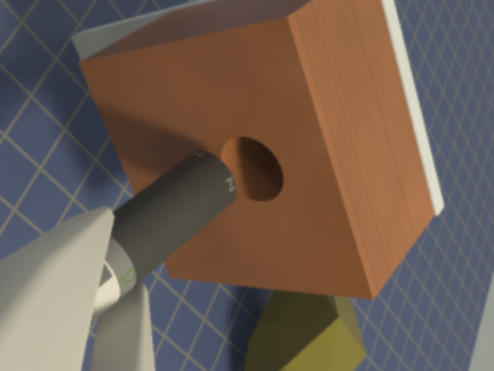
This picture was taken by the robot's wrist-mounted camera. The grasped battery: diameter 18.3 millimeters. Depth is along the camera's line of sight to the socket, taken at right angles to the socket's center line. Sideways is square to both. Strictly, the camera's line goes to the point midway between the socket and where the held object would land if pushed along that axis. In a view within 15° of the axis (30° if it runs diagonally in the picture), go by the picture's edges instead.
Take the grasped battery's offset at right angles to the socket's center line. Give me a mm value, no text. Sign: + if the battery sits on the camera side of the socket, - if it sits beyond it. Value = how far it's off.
-11.8
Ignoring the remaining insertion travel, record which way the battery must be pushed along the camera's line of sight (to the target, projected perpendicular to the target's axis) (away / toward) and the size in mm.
Toward, 11.8 mm
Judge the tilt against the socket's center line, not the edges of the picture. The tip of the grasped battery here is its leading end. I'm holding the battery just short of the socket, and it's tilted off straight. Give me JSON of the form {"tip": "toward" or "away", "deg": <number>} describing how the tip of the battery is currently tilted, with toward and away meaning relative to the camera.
{"tip": "toward", "deg": 2}
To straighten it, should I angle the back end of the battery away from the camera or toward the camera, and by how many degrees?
Toward the camera, 2 degrees
